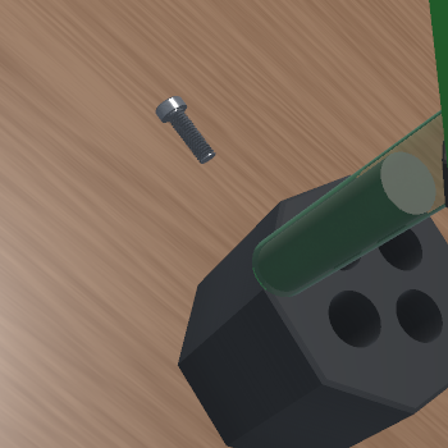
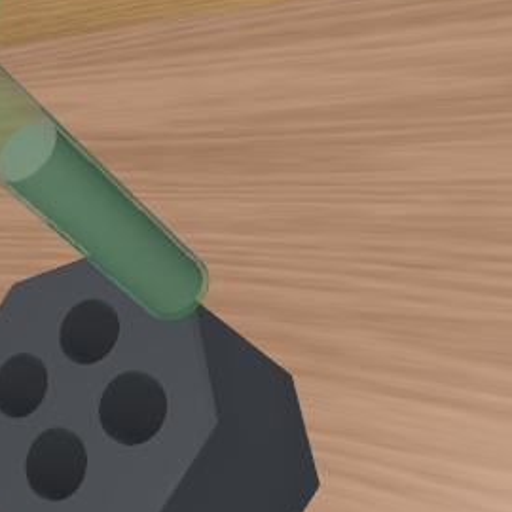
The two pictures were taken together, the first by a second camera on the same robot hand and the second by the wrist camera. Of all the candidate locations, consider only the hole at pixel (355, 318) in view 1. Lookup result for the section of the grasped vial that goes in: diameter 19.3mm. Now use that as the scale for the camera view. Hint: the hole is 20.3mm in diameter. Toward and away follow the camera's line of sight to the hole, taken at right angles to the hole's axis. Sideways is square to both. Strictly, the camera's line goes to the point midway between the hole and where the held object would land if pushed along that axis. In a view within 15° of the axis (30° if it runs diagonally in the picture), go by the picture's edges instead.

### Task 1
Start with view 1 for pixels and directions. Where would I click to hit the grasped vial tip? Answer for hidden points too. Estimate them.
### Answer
x=280, y=267

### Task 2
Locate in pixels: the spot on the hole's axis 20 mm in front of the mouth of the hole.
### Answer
x=389, y=294

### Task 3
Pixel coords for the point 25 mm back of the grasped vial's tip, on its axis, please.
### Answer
x=322, y=239

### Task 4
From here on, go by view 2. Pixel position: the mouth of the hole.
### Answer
x=88, y=331

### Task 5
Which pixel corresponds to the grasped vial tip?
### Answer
x=176, y=288

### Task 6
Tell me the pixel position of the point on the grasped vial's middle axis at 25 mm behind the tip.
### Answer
x=125, y=241

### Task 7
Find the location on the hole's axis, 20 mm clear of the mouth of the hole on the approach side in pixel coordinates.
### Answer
x=50, y=307

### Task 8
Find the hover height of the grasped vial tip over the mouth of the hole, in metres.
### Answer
0.0103 m

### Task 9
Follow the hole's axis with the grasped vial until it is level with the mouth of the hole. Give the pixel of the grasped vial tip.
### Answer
x=194, y=302

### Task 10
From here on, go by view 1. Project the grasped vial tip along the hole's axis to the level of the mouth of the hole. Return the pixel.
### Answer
x=264, y=281

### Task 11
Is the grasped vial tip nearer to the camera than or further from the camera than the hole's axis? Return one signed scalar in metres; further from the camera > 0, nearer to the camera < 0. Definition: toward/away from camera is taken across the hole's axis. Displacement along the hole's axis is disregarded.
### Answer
-0.0188

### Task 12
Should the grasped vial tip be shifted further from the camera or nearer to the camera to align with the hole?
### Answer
Further

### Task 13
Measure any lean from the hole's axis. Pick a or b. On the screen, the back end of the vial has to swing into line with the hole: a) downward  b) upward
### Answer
b

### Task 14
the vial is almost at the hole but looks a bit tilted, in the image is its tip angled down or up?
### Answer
its tip is angled up.

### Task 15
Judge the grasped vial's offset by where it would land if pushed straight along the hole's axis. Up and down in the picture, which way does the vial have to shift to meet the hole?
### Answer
Down

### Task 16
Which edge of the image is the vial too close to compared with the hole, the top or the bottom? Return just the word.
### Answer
top

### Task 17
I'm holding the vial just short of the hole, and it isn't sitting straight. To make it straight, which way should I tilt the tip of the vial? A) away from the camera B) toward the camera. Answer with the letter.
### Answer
B

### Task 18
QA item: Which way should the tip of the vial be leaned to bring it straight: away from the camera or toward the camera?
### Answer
The tip should be leaned 4.7° toward the camera.
